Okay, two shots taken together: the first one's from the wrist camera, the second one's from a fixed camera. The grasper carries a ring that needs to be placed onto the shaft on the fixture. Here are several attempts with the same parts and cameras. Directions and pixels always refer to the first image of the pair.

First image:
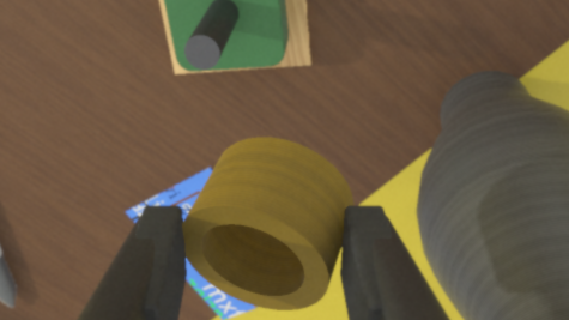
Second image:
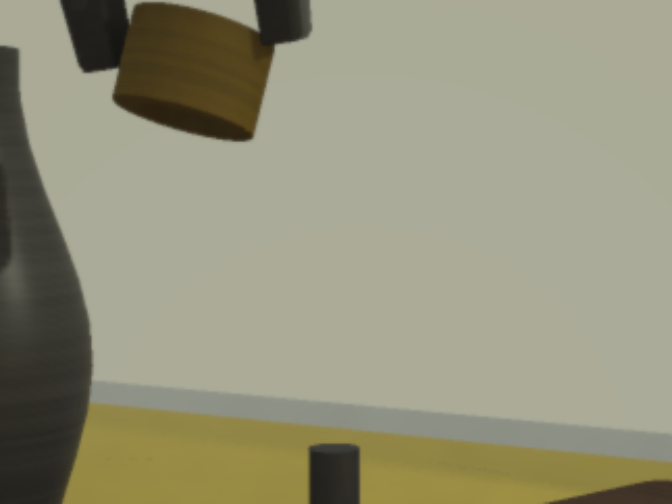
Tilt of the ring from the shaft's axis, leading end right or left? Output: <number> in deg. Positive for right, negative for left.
8
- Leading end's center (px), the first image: x=283, y=192
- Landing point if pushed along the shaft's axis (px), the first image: x=305, y=64

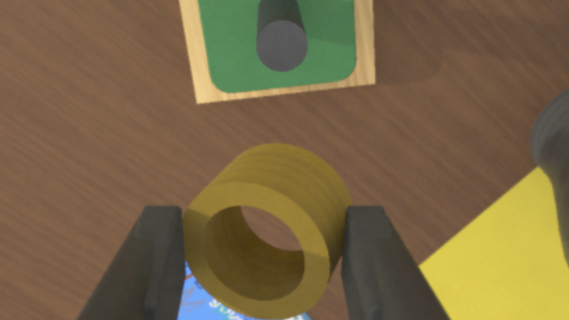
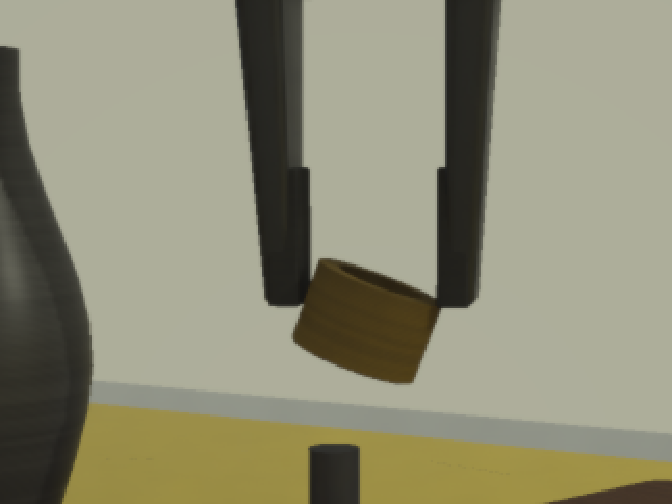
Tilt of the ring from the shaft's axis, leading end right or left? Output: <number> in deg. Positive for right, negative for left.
21
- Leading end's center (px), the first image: x=285, y=208
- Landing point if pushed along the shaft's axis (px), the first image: x=283, y=177

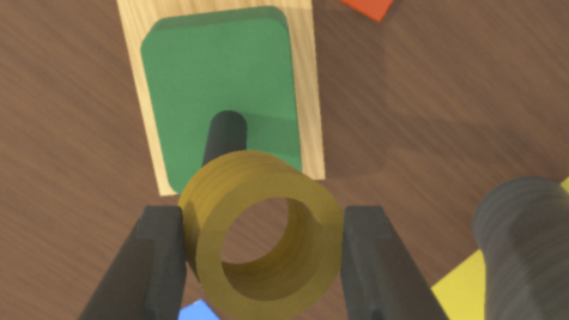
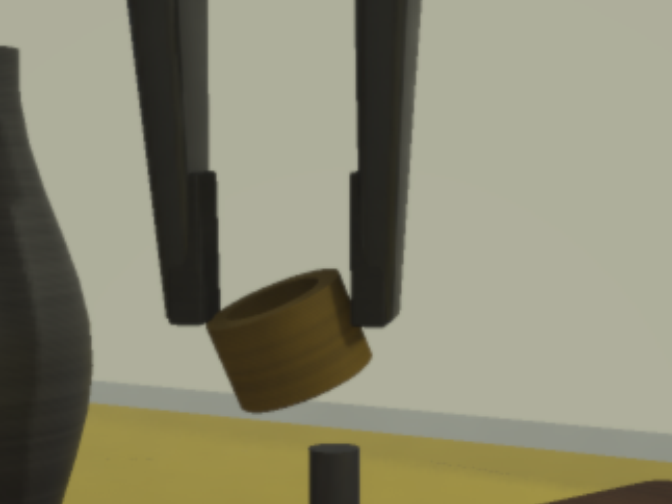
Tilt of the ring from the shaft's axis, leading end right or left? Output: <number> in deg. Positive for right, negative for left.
-18
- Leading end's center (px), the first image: x=243, y=218
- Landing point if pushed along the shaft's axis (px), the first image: x=245, y=187

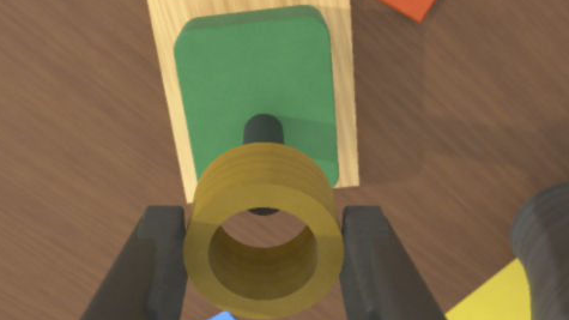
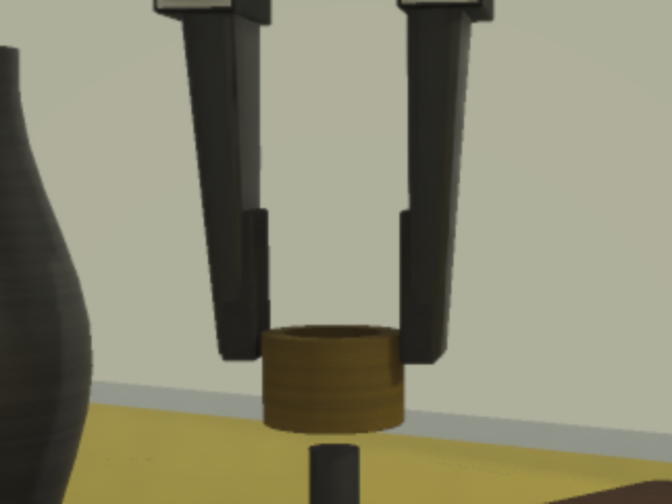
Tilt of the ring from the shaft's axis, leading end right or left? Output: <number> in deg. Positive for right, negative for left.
0
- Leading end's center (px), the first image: x=263, y=206
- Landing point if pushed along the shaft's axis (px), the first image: x=263, y=194

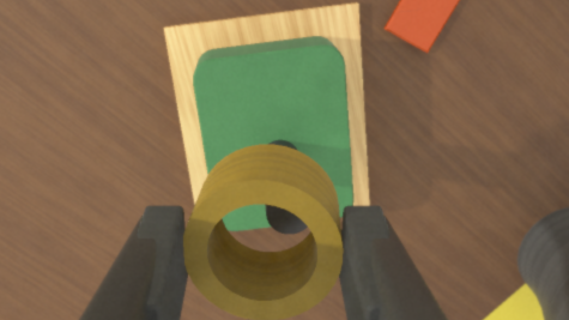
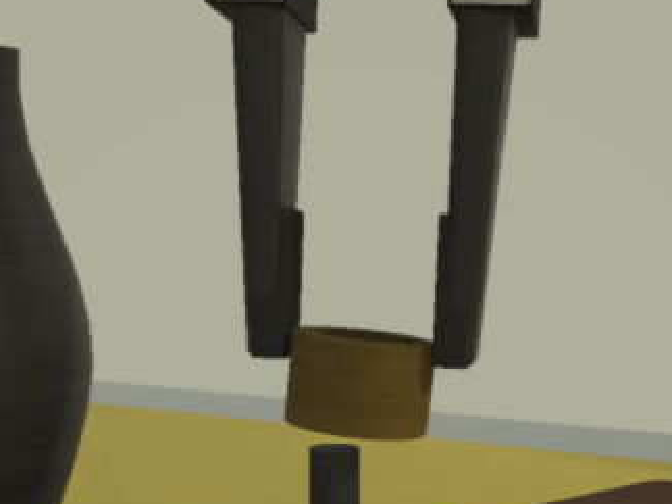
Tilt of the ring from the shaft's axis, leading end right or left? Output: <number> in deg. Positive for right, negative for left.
6
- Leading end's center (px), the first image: x=268, y=209
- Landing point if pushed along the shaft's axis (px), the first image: x=267, y=200
